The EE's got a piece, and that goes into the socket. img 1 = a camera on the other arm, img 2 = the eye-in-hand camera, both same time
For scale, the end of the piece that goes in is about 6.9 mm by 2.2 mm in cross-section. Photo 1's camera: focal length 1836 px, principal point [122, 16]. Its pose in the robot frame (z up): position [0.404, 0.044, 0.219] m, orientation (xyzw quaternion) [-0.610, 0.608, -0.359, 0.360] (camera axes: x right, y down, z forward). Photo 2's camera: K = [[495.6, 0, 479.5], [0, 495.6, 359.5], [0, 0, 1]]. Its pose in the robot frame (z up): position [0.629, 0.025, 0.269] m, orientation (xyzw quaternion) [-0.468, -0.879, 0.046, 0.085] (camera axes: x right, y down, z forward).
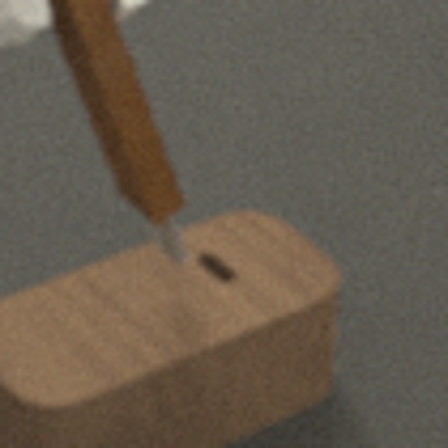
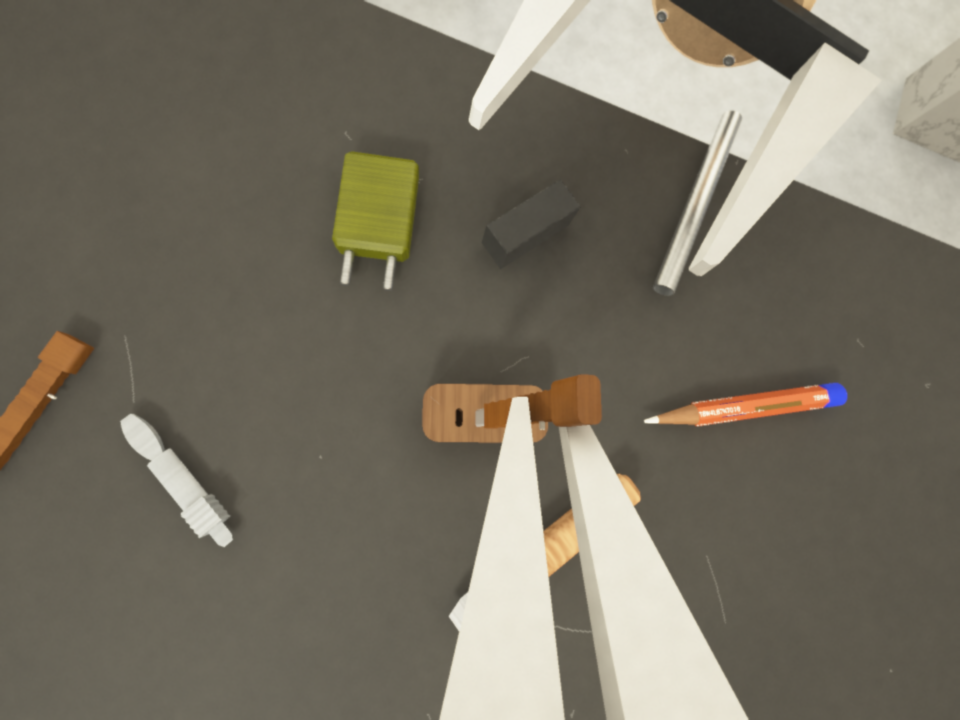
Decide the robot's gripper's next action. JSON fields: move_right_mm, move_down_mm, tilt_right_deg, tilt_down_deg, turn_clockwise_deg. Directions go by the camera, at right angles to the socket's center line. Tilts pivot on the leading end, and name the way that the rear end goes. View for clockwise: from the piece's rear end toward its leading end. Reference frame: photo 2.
{"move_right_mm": -7.2, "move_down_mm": -0.5, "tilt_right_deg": -20, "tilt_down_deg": 2, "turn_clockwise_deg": 0}
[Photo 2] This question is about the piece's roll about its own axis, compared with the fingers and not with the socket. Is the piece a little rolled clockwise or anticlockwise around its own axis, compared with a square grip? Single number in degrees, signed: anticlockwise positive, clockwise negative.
+0.7
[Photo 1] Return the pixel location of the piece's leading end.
[172, 250]
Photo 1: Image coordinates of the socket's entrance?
[215, 267]
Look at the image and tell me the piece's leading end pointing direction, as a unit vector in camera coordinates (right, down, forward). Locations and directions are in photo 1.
[0.26, 0.72, 0.64]
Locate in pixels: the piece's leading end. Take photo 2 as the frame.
[477, 418]
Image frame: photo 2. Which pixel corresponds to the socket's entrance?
[459, 417]
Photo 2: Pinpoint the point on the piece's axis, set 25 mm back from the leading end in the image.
[507, 413]
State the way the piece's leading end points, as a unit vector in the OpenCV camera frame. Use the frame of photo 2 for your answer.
[-0.44, 0.18, 0.88]
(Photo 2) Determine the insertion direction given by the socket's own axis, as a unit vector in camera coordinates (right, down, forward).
[-0.11, 0.16, 0.98]
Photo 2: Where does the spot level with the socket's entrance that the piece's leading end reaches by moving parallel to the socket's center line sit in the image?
[476, 418]
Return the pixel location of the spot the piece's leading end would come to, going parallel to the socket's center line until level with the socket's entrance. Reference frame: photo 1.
[172, 282]
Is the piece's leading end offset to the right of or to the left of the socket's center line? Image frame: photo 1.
Left
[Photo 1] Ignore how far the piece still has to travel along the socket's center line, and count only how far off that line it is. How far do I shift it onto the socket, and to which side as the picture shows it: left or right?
6.1 mm to the right
